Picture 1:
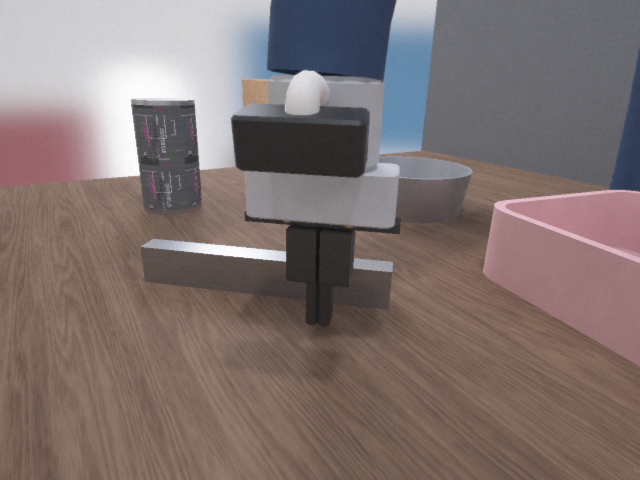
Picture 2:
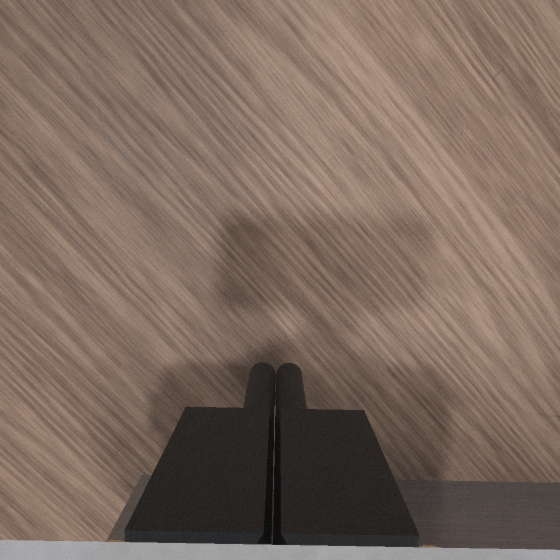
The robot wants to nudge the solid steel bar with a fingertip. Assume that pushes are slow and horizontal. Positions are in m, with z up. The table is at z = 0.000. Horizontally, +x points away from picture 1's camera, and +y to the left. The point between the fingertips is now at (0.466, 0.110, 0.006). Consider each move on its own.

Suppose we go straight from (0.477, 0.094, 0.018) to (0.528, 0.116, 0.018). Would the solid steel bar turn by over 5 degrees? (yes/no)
yes

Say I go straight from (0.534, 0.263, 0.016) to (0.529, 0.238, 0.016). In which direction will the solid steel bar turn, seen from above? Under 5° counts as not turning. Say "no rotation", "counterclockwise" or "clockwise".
no rotation

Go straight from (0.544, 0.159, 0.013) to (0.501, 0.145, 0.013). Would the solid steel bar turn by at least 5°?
No.

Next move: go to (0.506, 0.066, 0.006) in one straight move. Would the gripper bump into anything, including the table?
Yes.
